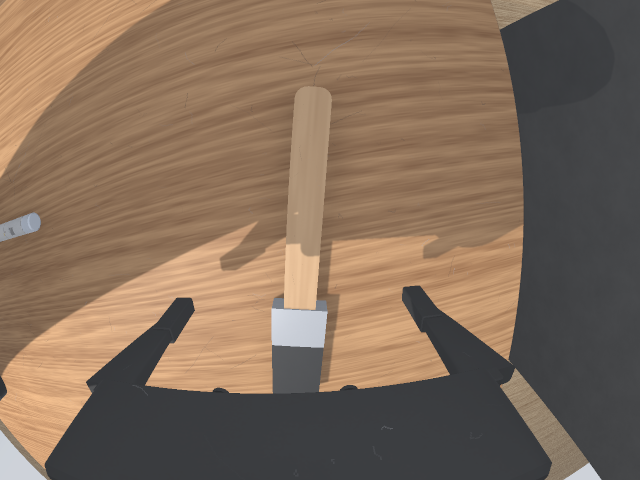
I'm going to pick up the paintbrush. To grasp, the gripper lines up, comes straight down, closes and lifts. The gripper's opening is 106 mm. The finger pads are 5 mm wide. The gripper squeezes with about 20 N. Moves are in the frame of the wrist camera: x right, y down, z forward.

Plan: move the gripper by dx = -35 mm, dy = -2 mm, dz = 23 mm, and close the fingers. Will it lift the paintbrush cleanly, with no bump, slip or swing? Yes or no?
Yes
